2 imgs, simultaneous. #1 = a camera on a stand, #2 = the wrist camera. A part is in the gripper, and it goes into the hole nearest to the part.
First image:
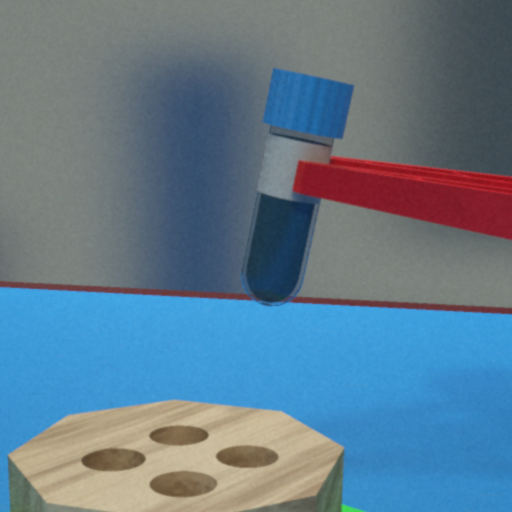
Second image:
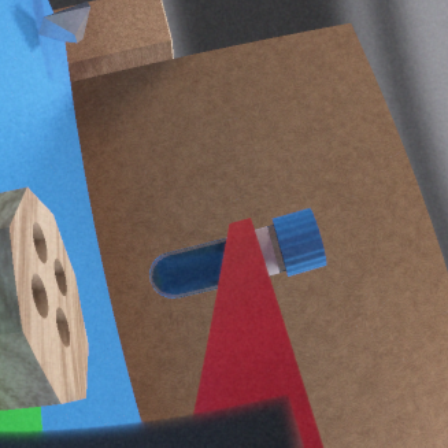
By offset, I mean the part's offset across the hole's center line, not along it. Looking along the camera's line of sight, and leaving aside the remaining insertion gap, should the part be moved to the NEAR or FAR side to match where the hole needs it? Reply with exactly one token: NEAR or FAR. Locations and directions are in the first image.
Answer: NEAR

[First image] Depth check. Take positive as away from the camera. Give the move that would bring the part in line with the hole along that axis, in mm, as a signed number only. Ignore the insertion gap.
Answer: -2

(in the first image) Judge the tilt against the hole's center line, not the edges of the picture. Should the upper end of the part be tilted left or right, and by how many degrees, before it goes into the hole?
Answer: Left, 10.3 degrees

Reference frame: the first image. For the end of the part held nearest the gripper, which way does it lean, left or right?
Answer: right

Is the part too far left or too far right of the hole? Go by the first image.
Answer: right

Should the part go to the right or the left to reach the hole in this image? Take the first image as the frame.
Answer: The left

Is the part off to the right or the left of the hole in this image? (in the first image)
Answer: The right
